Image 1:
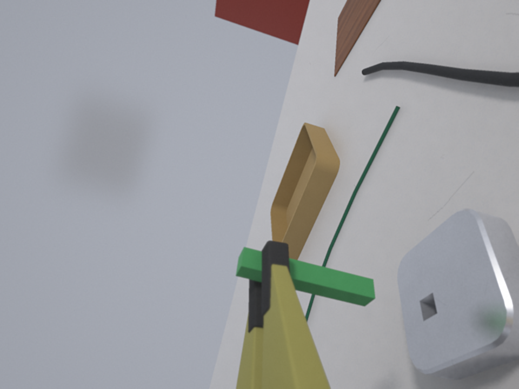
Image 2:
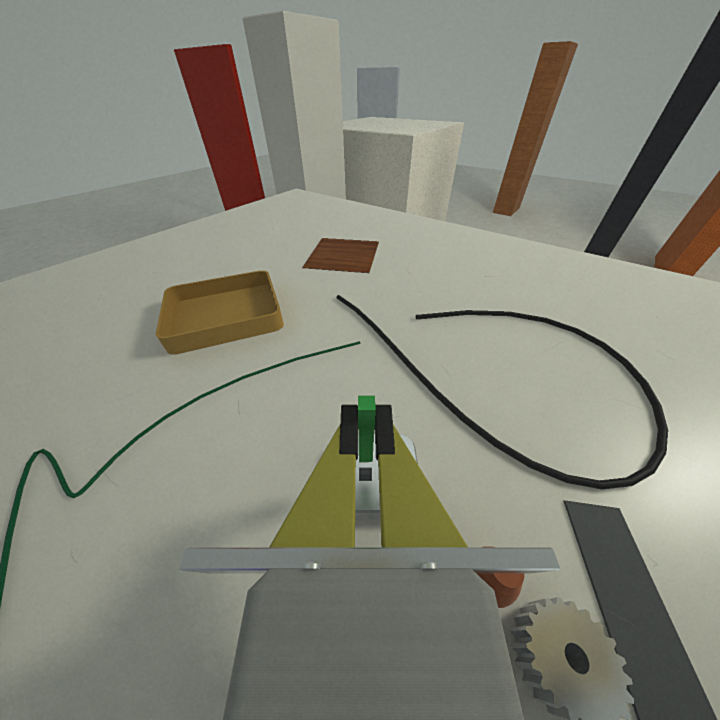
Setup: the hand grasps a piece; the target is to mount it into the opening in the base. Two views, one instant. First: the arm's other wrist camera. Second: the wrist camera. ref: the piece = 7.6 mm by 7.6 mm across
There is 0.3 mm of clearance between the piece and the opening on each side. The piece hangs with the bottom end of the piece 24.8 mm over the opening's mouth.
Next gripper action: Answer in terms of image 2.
It's lined up and straight, so push it straight in.
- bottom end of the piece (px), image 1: (369, 292)
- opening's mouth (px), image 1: (428, 306)
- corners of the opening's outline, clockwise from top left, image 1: (419, 301), (432, 292), (437, 313), (423, 321)
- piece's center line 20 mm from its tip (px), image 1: (319, 280)
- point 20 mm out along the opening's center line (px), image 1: (380, 295)
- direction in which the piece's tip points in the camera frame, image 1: [0.95, 0.26, 0.16]
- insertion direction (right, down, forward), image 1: [0.95, 0.26, 0.16]
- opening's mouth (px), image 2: (365, 474)
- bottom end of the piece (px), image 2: (365, 455)
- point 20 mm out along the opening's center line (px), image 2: (365, 459)
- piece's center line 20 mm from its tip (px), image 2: (365, 437)
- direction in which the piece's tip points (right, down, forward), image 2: [0.01, 0.71, 0.71]
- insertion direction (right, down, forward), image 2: [0.01, 0.71, 0.71]
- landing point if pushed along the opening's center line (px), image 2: (365, 474)
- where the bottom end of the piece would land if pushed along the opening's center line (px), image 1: (428, 307)
